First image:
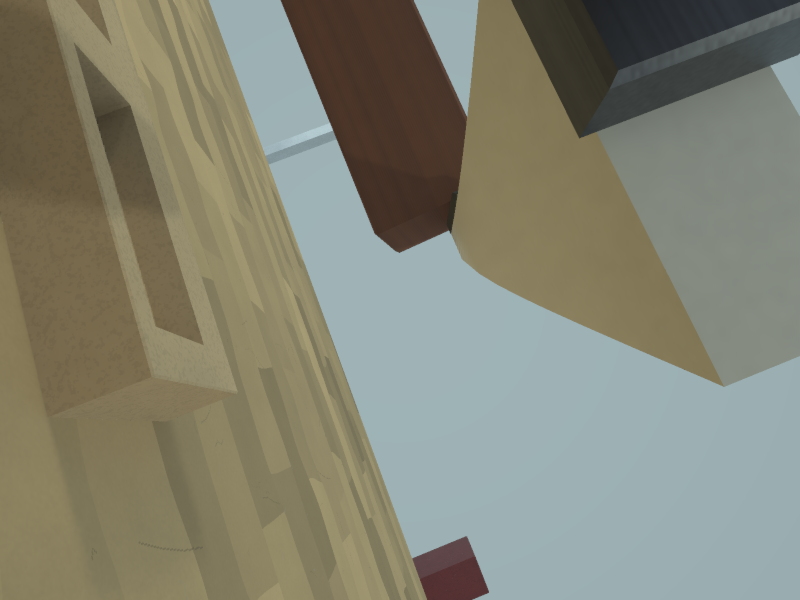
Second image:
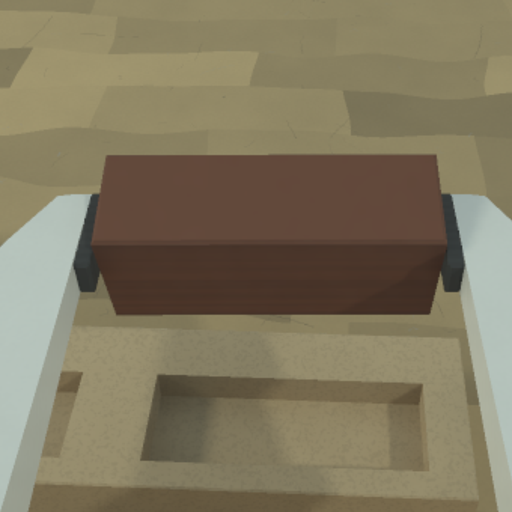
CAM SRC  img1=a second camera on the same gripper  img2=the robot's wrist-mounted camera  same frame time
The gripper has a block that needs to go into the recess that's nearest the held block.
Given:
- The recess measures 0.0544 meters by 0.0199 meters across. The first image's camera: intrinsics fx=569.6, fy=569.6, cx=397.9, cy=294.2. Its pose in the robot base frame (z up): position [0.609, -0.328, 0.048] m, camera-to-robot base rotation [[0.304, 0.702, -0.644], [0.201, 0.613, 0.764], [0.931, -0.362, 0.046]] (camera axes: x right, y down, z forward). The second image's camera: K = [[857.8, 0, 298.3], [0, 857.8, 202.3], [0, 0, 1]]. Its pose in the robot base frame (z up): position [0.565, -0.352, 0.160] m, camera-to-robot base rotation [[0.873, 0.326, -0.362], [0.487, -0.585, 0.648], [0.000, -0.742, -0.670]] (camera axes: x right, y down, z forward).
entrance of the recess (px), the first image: (140, 198)
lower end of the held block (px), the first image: (338, 125)
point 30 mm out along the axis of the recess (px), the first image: (296, 140)
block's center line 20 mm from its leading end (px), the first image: (433, 78)
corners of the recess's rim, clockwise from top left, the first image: (73, 41), (130, 104), (204, 345), (155, 326)
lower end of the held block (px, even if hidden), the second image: (274, 272)
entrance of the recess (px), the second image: (286, 420)
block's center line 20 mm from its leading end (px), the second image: (270, 203)
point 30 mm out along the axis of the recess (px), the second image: (285, 321)
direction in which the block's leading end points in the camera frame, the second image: [0.00, 0.59, 0.81]
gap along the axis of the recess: 3.8 cm
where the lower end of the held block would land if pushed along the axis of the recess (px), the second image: (277, 404)
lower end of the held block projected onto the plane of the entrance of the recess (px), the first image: (147, 196)
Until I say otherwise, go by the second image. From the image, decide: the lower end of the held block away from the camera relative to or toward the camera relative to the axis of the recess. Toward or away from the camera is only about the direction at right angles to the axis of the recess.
away
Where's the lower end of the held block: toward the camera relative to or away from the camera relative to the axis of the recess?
away
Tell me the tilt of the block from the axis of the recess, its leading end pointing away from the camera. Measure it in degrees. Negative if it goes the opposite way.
12
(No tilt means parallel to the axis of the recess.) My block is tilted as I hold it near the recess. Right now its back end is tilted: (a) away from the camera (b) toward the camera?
b
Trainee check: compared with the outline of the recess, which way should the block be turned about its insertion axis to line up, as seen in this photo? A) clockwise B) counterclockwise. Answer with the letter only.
A
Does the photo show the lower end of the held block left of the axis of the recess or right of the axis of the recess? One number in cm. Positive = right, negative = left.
-0.2
